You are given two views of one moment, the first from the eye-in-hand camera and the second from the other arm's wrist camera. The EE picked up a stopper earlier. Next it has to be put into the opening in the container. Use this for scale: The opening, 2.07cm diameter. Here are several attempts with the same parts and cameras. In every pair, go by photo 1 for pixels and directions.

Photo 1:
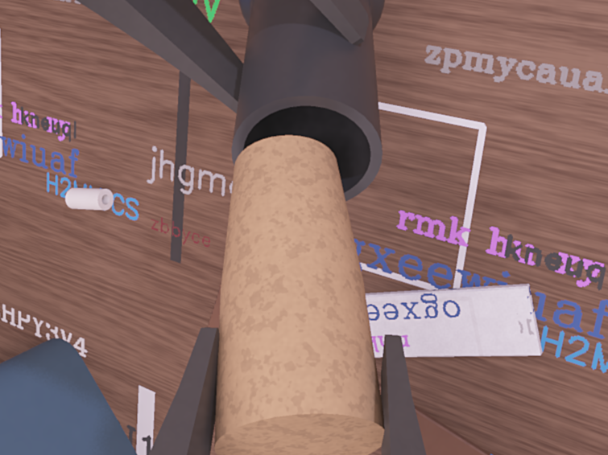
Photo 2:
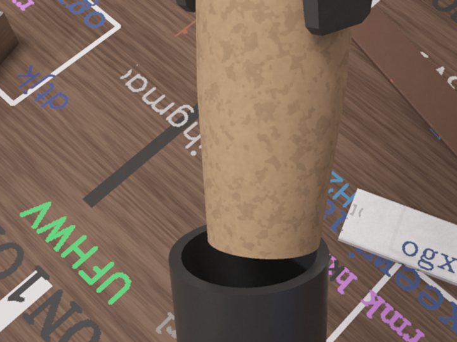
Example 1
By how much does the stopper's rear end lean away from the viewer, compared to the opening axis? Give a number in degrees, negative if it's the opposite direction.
+9.8

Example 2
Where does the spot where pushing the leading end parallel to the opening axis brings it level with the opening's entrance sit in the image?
(286, 155)

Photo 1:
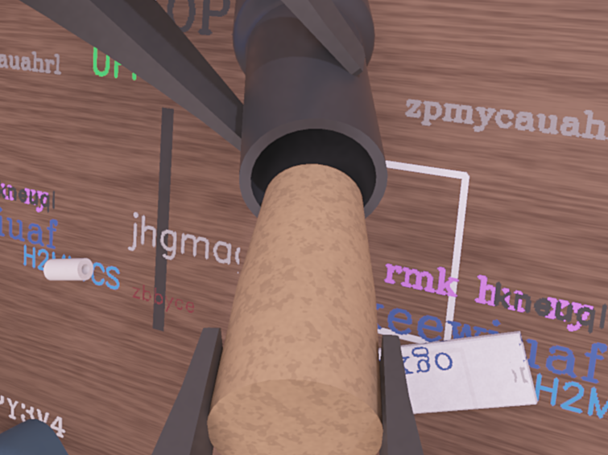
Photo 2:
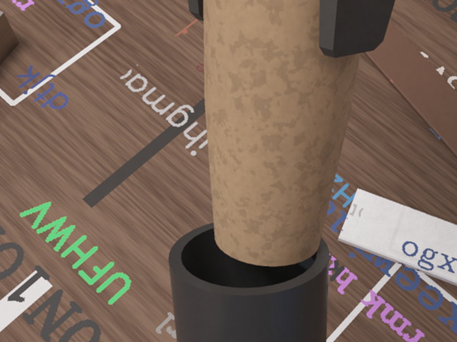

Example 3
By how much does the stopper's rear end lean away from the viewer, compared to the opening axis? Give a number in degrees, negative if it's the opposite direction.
+1.1

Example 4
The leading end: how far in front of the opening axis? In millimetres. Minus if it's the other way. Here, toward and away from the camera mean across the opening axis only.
-3.9

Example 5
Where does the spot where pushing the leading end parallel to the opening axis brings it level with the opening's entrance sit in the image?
(313, 199)

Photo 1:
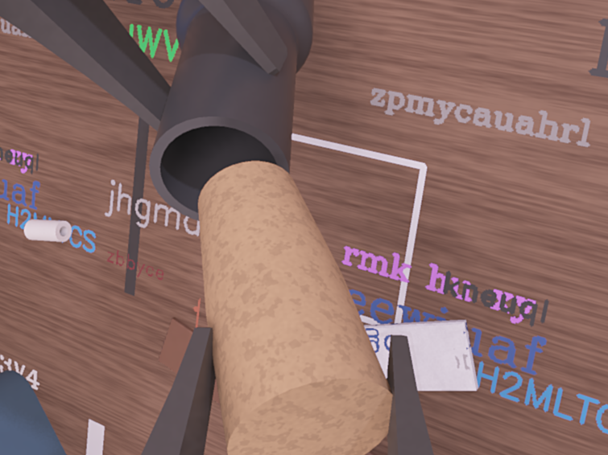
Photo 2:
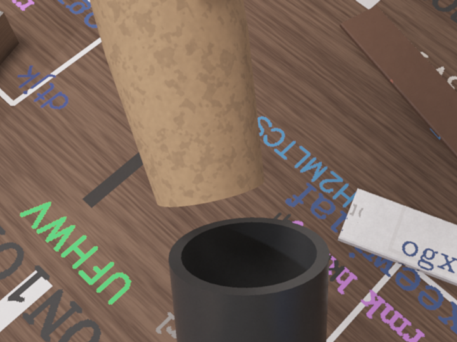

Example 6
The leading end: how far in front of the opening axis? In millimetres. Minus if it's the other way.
+2.9

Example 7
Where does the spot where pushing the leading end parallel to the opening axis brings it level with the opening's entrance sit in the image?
(252, 166)

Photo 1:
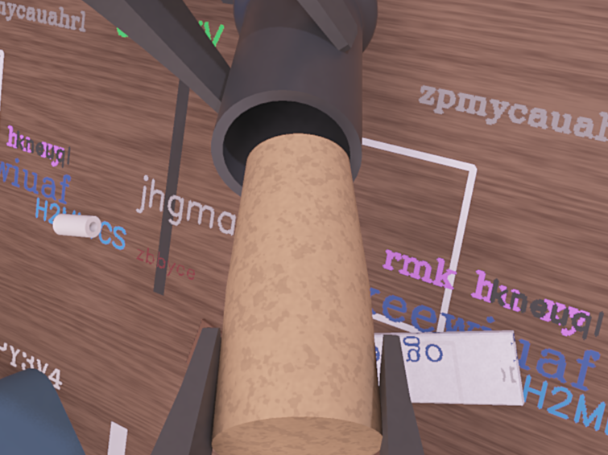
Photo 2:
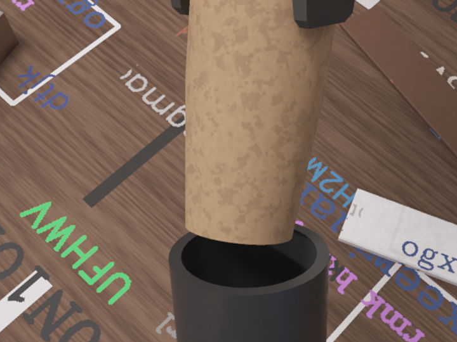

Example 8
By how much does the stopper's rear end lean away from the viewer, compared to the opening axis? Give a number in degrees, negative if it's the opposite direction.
+15.3

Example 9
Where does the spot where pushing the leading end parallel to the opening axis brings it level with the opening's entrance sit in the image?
(299, 155)

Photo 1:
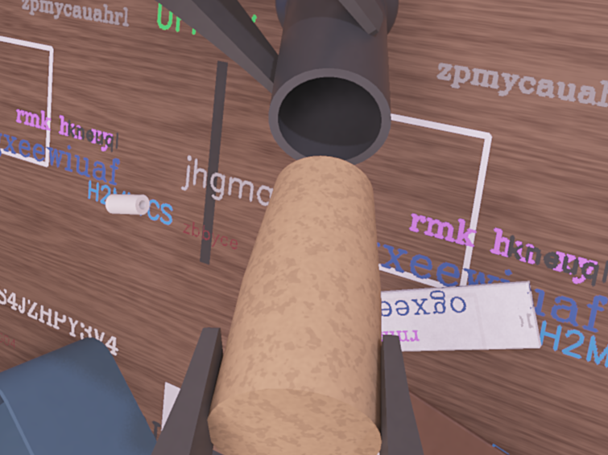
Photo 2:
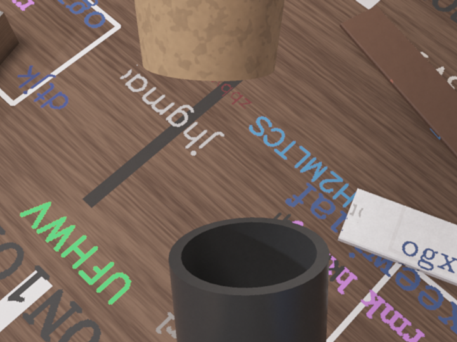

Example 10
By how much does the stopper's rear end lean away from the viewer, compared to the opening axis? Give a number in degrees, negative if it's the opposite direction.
+2.8

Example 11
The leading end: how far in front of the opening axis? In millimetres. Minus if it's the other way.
+5.7

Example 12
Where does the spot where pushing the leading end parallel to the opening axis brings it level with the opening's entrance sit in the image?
(330, 96)
